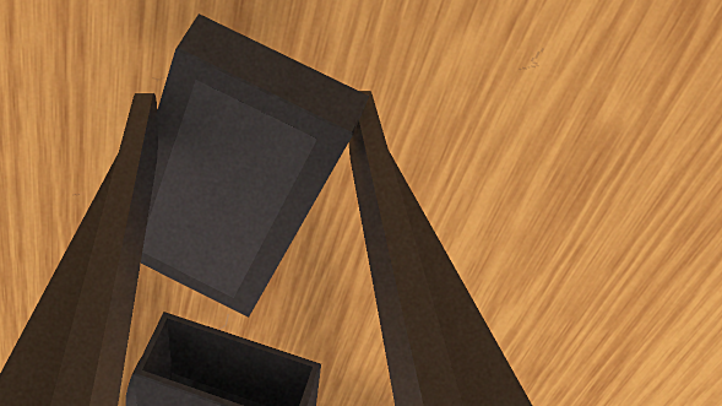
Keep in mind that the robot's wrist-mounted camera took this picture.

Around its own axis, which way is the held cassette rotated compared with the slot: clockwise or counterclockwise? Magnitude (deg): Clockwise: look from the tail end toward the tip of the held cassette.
Clockwise, 1.4 degrees
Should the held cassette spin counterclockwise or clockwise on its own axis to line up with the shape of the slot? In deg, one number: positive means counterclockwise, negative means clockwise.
1.4
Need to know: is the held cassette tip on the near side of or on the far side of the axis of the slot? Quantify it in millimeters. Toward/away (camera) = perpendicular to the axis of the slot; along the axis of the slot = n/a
Far side, 9 mm
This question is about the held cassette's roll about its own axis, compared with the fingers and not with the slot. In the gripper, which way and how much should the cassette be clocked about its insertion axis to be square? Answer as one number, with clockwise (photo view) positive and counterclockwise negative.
-22.5°
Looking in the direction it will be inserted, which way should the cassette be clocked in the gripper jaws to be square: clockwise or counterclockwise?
Counterclockwise
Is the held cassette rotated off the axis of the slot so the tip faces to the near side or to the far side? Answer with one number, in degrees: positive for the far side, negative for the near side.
6.6
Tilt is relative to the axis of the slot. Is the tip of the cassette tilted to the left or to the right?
The tip is tilted to the left.
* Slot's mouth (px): (227, 368)
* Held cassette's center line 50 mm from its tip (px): (245, 138)
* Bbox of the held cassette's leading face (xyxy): [115, 218, 264, 318]
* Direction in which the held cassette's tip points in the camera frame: [-0.25, 0.62, 0.75]
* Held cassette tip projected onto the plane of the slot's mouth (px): (194, 337)
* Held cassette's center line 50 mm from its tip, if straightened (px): (181, 111)
